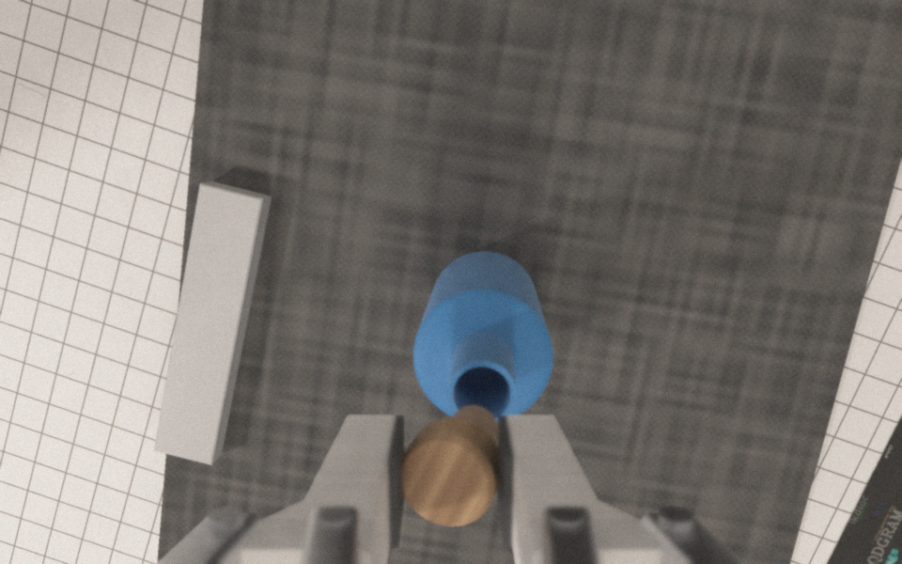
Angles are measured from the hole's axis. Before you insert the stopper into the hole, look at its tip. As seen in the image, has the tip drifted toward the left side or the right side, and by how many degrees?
The right side, 11.3 degrees
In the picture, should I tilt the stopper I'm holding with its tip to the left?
Yes
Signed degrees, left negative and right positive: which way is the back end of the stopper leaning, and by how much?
-11.3°
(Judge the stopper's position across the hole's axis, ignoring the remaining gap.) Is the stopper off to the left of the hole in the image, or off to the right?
It's off to the left.
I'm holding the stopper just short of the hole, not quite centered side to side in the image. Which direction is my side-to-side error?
Leftward.
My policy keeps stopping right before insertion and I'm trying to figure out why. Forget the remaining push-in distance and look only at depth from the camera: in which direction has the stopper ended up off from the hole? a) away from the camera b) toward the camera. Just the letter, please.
a
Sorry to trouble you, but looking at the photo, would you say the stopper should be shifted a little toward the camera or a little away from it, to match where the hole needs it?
toward
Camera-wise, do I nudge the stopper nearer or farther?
nearer
